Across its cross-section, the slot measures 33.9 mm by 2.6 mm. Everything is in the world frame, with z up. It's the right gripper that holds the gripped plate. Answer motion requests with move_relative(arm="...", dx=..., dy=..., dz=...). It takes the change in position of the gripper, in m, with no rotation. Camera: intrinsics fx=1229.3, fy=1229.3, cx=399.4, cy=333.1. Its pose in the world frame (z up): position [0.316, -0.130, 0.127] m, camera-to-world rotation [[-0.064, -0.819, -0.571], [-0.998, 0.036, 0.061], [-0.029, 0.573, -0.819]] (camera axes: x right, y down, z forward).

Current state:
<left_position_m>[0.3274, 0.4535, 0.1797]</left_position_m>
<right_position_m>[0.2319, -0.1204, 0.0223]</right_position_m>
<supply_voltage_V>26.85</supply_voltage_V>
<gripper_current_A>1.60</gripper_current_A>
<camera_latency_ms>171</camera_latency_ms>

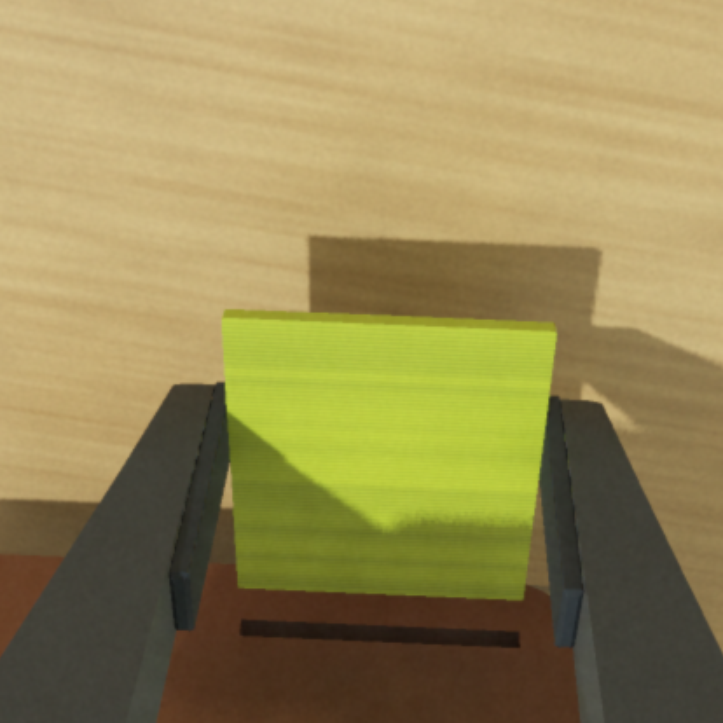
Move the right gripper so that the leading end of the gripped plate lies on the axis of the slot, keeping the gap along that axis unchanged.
move_relative(arm="right", dx=0.0000, dy=0.0000, dz=0.0000)
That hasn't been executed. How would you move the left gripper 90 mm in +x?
move_relative(arm="left", dx=0.0900, dy=0.0000, dz=0.0000)
